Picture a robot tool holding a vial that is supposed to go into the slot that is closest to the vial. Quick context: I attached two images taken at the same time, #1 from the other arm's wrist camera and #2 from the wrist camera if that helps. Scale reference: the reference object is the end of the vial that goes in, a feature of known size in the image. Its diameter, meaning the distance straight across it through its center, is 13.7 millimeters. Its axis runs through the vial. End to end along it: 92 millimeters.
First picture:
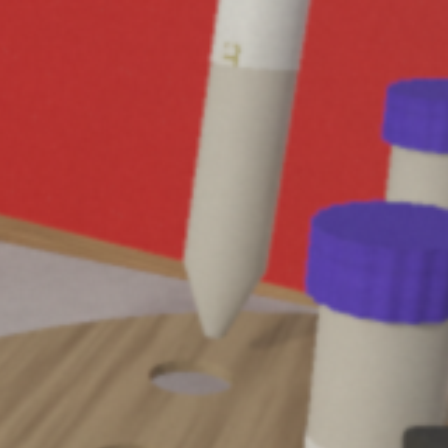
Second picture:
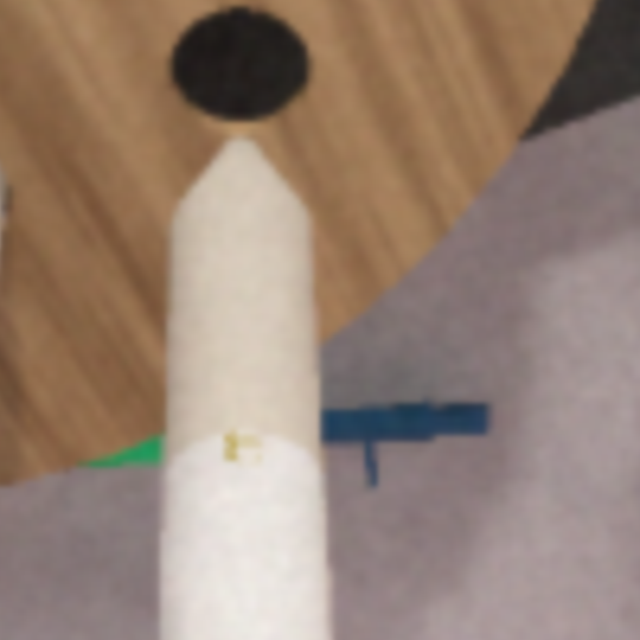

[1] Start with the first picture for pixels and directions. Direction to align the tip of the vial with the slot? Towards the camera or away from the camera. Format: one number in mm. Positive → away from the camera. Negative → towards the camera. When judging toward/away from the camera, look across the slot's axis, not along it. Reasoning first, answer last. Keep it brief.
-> The first picture: tip at (214, 335), slot at (191, 376)
The second picture: tip at (240, 151), slot at (240, 71)
Let g be the gap along the axis, d the offset away from the first picture's camera, and s the offset to the right in the first picture
s ≈ 3.4 mm
In the first picture it looks 7.4 mm out along the axis: 0.92 g + 0.4 d = 7.4
In the second picture it looks -0.1 mm across the axis (right is positive): 0.58 d - 0.82 s = -0.1
Solving: g = 6.0 mm, d = 4.6 mm
=> -4.6

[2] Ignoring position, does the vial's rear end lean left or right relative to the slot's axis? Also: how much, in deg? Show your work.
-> Tip at (214, 335)
50 mm back along its center line: (258, 37)
If it were straight, that would be at (234, 39)
The difference has a component of 24.4 px right
At about 6.48 px/mm, that's 24.4 / 6.48 = 3.8 mm
Its rear end leans asin(3.8 / 50) = 4° that way, so its tip points left
=> 4° right
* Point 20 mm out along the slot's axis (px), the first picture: (198, 266)
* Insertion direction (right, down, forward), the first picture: [0.02, 0.92, 0.40]
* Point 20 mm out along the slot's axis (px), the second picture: (241, 177)
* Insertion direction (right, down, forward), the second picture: [0.01, -0.62, 0.78]
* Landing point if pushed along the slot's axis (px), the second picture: (239, 120)
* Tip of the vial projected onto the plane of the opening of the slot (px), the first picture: (212, 367)

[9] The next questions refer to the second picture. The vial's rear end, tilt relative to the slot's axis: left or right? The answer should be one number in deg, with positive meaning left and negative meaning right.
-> 0
